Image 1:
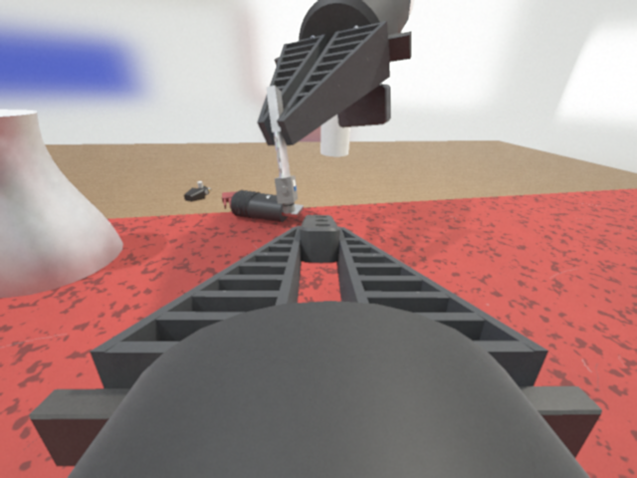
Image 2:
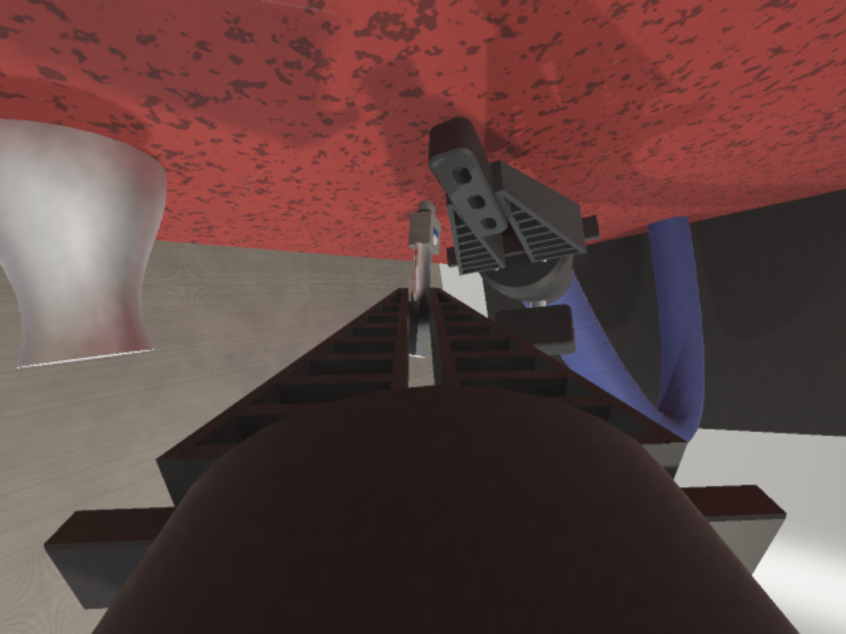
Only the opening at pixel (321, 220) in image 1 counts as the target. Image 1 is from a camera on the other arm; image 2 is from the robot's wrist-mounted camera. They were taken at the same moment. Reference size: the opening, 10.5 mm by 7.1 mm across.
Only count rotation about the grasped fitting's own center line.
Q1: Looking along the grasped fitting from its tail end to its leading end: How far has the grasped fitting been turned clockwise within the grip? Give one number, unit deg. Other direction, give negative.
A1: -22
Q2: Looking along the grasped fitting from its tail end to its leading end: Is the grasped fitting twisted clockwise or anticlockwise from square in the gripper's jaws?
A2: anticlockwise
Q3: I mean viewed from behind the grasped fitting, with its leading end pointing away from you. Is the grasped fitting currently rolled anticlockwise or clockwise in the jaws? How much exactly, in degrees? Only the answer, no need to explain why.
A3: anticlockwise, 22°
